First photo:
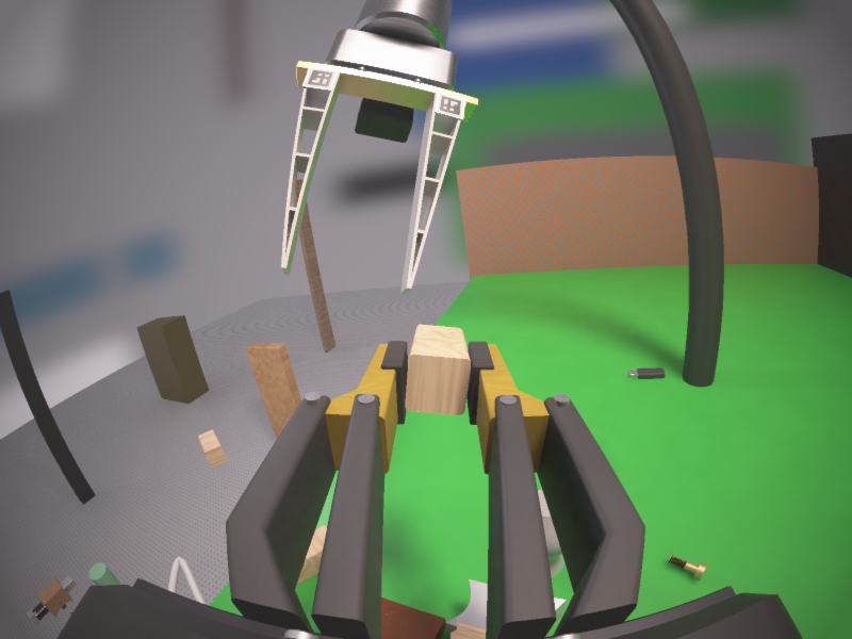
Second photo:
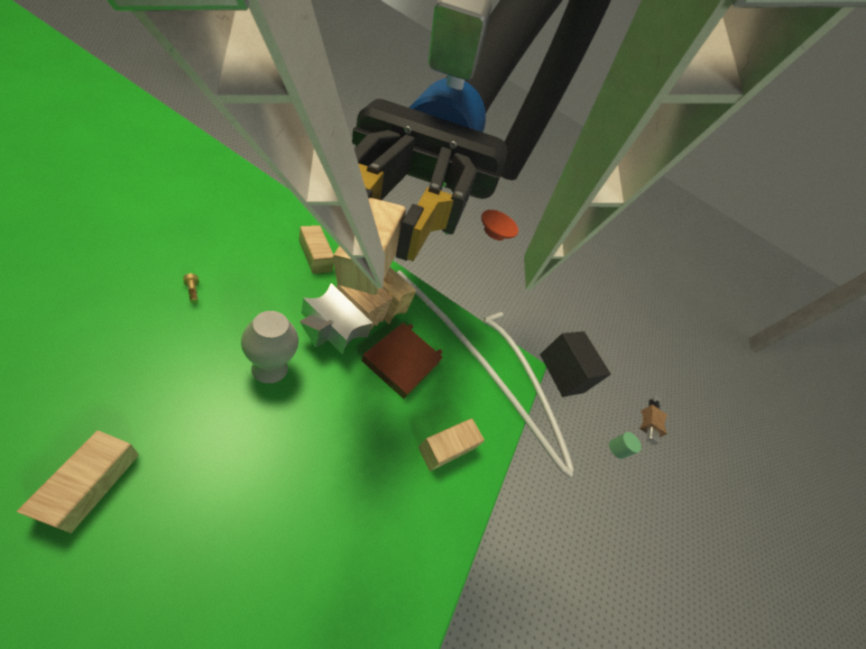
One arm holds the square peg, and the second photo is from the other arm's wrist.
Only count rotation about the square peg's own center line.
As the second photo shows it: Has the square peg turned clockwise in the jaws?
no
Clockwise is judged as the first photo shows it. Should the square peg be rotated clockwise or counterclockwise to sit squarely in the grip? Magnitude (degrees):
5 deg counterclockwise
